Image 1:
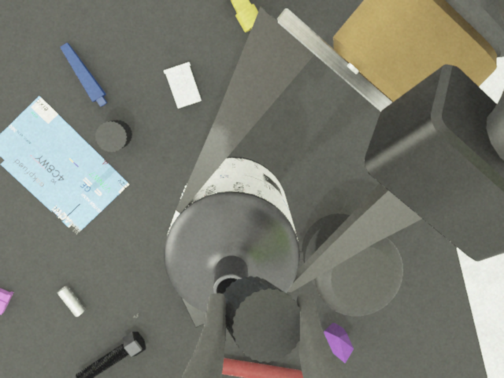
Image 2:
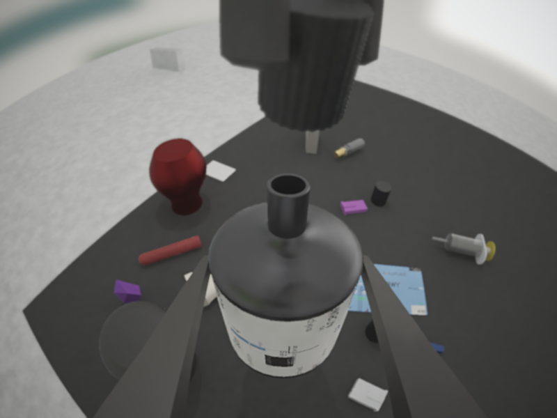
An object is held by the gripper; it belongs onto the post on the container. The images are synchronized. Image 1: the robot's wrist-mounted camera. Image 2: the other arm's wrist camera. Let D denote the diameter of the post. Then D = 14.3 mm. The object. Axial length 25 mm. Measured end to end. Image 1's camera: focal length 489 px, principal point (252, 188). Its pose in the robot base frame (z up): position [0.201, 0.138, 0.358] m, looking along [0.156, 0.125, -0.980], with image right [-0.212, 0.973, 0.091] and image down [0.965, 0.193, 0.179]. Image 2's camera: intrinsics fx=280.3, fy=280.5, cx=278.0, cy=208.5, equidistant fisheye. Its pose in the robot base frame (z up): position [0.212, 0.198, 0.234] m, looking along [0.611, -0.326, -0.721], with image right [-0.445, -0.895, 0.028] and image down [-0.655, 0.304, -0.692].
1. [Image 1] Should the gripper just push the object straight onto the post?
No. Tilt the object's tail end 10° left and 19° farther from the camera, pivoting on its leading end. Move the object 7.0 mm left and 11.7 mm farther from the camera. Then slide it straight on.
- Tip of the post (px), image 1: (230, 291)
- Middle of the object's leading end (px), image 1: (250, 307)
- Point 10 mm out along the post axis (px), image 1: (230, 304)
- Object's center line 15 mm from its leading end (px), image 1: (260, 317)
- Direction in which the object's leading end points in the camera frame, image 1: [-0.20, 0.03, 0.98]
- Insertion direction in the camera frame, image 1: [-0.02, -0.29, 0.96]
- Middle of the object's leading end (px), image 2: (301, 101)
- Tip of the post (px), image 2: (288, 184)
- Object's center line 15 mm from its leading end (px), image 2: (310, 45)
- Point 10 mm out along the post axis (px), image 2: (289, 157)
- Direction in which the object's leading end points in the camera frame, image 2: [-0.06, 0.50, 0.86]
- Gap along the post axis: 32.2 mm
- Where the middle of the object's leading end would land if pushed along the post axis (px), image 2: (296, 210)
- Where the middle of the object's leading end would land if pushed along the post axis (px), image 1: (248, 264)
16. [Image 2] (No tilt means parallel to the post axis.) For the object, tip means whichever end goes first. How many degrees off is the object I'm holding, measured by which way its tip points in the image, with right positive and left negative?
-5°
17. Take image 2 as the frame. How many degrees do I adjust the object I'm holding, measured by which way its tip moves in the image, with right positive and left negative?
5°
